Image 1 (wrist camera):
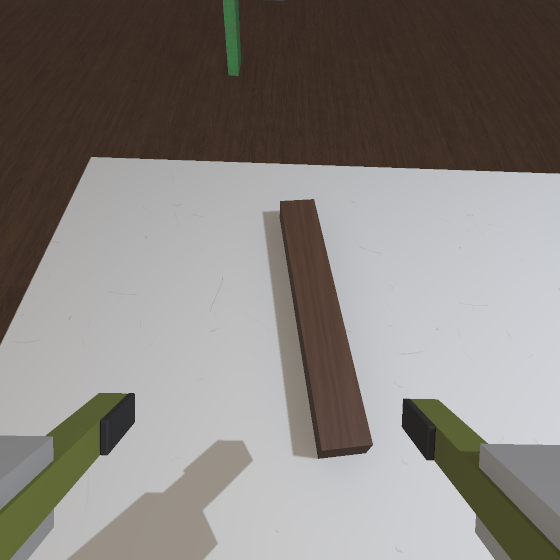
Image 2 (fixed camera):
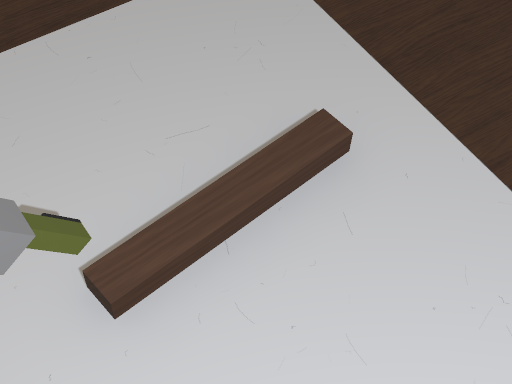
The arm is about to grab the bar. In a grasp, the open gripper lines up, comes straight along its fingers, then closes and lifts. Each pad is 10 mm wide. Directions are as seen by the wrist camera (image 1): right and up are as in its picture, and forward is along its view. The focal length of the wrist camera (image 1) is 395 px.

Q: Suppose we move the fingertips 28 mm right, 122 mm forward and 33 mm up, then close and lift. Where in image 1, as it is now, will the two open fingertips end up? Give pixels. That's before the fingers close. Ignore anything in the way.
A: [246, 297] and [387, 300]

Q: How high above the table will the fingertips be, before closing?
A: 10 mm

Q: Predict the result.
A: It's held firmly, and lifts cleanly.

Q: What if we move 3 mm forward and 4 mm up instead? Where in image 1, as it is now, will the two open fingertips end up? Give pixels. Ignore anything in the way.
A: [139, 394] and [399, 399]

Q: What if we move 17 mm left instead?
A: [85, 407] and [352, 412]

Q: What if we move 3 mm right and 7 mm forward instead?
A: [150, 401] and [403, 406]

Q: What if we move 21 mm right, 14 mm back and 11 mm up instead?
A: [187, 387] and [483, 393]
